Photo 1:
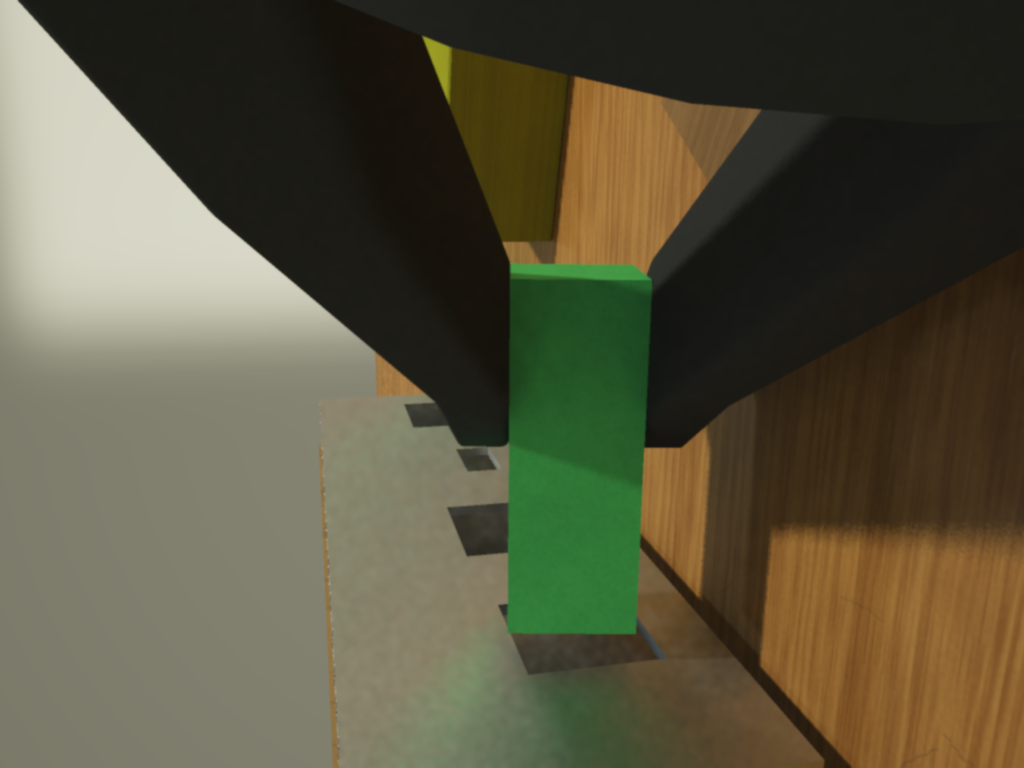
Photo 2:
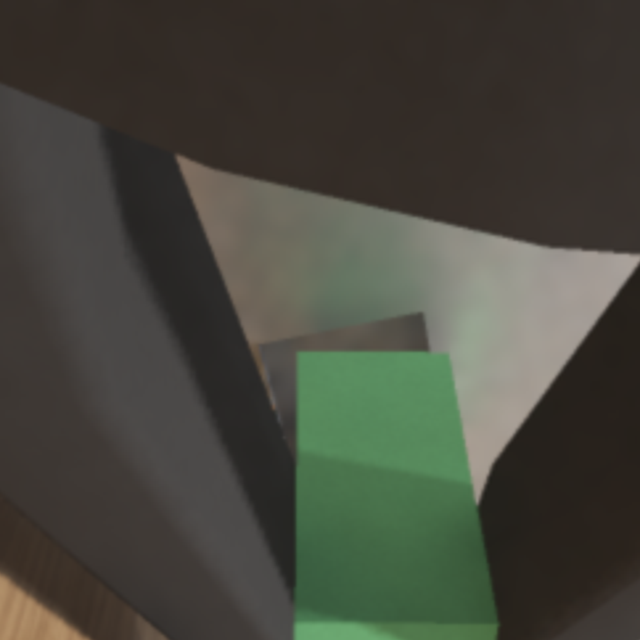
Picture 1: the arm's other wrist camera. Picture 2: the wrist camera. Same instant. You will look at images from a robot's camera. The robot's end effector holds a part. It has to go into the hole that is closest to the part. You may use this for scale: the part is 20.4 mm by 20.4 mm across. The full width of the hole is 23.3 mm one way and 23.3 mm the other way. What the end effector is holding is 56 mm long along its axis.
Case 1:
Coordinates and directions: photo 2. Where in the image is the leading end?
(370, 417)

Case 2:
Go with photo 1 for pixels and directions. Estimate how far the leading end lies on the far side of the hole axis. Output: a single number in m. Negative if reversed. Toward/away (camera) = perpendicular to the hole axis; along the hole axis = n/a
-0.0005

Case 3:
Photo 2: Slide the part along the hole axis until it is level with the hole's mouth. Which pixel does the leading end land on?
(368, 398)

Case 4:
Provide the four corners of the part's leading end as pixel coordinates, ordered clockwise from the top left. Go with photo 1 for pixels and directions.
(508, 575), (620, 576), (635, 634), (507, 633)

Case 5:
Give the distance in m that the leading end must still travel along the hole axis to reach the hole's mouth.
0.0053 m

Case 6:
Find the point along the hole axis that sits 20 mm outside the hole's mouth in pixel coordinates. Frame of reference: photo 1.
(581, 521)

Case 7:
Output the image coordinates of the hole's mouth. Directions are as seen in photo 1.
(577, 630)

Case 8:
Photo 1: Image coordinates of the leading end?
(567, 602)

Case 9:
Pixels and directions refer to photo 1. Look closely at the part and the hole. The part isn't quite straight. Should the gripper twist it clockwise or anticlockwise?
anticlockwise

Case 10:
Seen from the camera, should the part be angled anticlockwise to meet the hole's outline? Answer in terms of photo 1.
Yes

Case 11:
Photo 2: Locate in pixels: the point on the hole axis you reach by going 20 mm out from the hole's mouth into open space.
(360, 478)

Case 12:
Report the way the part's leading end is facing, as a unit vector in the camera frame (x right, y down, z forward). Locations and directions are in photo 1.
[-0.01, 0.97, 0.24]

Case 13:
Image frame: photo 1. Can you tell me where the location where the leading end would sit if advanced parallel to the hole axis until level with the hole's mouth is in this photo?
(567, 631)

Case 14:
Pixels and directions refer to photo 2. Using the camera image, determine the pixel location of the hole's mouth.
(355, 400)

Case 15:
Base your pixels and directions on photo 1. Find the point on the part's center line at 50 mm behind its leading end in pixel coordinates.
(575, 312)

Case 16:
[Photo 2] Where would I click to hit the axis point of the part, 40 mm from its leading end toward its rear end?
(383, 597)

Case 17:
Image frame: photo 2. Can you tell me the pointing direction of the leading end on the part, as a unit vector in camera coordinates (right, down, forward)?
[0.00, -0.66, 0.75]

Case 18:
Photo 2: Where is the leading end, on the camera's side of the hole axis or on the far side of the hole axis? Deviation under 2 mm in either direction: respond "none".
none
